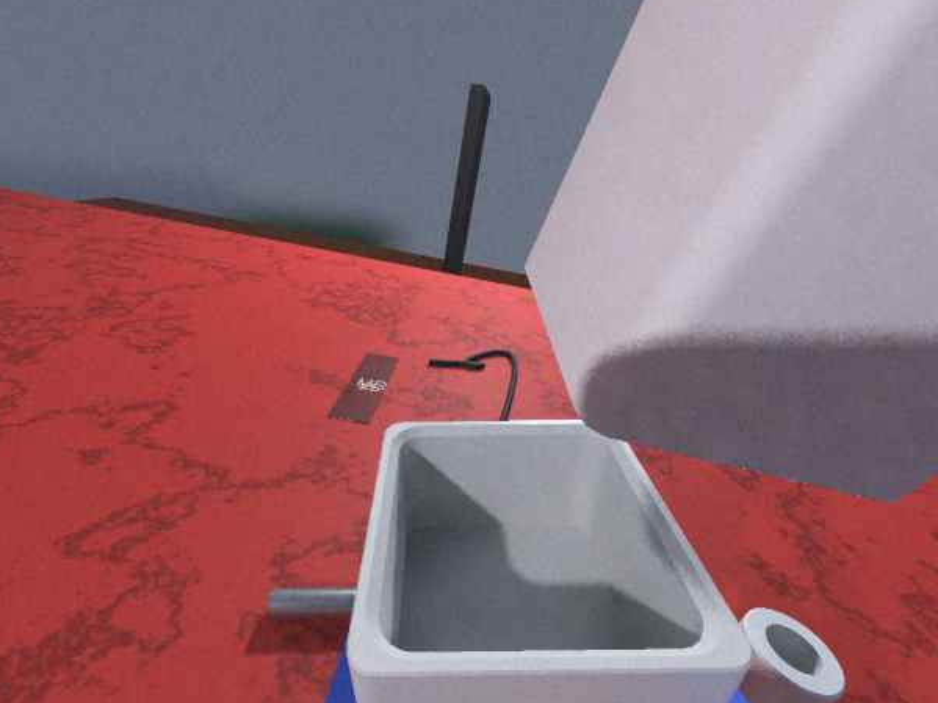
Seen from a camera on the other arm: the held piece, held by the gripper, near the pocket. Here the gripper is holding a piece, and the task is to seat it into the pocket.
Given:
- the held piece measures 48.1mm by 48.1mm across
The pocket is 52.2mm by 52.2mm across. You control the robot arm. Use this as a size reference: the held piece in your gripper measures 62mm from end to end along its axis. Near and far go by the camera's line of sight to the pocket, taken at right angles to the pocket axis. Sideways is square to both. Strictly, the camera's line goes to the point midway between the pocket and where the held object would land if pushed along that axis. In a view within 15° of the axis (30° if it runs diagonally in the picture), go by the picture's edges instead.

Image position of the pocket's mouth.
(518, 507)
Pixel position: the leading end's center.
(673, 359)
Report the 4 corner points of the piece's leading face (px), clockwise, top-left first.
(521, 262), (720, 321), (908, 510), (580, 433)
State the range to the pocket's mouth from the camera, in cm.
9.3 cm
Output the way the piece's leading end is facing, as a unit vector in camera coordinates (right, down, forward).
[-0.29, 0.77, 0.57]
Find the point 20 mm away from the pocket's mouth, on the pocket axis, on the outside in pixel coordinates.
(526, 427)
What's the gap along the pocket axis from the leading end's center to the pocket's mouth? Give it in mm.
33.0 mm
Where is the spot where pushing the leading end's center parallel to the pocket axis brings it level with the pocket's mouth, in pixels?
(634, 502)
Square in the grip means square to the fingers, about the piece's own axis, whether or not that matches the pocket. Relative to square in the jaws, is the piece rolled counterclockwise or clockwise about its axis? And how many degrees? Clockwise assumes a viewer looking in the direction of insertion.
counterclockwise, 17°
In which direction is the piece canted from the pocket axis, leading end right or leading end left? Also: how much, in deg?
left, 20°
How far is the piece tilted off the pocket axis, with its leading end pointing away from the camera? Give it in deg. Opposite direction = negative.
1
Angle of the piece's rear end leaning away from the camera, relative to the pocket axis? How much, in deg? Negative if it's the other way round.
-1
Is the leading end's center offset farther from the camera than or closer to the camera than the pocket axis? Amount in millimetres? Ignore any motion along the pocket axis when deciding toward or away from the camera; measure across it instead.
farther, 10.2 mm
